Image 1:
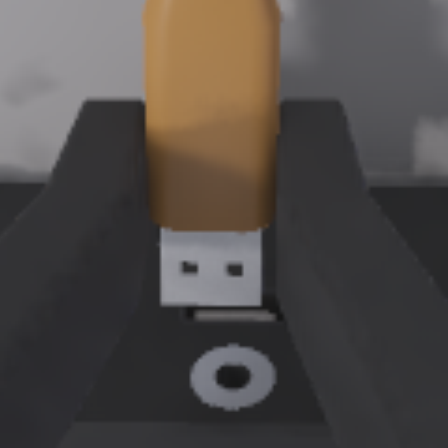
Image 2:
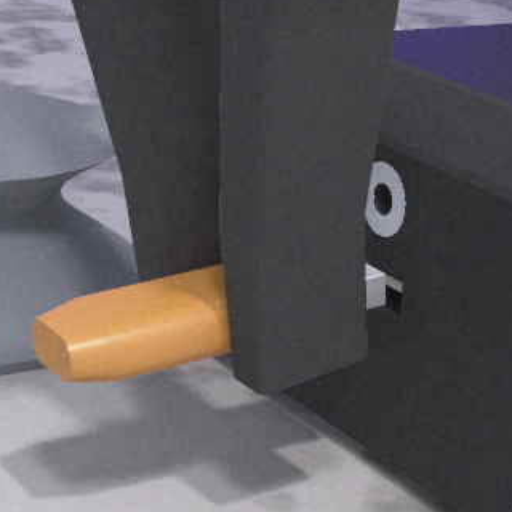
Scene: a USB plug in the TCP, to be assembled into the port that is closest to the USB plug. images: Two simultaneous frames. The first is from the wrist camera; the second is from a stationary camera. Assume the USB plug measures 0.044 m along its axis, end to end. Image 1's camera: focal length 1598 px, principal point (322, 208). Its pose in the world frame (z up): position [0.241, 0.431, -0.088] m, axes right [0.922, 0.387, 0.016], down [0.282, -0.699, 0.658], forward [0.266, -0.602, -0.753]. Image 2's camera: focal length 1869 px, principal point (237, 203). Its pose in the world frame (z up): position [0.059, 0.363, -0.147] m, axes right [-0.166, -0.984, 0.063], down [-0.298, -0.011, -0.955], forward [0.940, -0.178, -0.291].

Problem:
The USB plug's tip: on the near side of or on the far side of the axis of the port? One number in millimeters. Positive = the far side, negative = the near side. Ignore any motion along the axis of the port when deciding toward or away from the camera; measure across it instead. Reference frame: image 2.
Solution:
-3.5
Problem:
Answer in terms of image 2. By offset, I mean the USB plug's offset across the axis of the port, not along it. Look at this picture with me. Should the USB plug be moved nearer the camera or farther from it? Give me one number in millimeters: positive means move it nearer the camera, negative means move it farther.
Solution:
-3.5 mm
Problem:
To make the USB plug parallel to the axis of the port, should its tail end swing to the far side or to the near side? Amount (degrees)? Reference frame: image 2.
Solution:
Near side, 3°
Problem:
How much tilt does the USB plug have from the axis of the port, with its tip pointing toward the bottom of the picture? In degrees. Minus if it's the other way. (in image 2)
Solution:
-5
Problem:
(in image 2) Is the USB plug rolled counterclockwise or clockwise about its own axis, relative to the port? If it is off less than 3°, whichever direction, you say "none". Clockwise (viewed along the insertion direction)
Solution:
none
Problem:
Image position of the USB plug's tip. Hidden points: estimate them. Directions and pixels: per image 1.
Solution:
(212, 294)
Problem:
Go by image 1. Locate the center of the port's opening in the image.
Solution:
(235, 306)
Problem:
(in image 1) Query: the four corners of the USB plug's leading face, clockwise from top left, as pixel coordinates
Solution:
(163, 282), (262, 284), (261, 307), (160, 305)
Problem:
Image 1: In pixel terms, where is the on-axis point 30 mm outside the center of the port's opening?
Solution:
(233, 113)
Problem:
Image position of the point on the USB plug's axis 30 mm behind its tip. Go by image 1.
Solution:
(212, 79)
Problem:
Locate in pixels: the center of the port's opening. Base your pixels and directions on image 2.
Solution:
(375, 283)
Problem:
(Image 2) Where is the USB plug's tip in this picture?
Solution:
(360, 274)
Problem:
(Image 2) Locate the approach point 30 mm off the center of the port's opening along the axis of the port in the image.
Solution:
(178, 311)
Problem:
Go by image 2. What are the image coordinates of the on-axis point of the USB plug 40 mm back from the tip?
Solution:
(83, 342)
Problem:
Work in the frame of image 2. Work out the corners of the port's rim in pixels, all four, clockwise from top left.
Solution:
(351, 252), (403, 280), (400, 315), (348, 285)
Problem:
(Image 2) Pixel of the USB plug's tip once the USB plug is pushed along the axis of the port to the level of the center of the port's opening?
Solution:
(388, 270)
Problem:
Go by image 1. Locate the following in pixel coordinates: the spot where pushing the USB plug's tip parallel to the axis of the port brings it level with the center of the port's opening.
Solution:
(212, 321)
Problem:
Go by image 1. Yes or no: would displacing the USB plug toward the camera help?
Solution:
No
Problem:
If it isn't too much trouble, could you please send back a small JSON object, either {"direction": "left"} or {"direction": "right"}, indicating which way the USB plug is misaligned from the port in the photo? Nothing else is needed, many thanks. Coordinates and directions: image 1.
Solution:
{"direction": "left"}
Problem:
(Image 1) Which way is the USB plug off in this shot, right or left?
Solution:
It's off to the left.
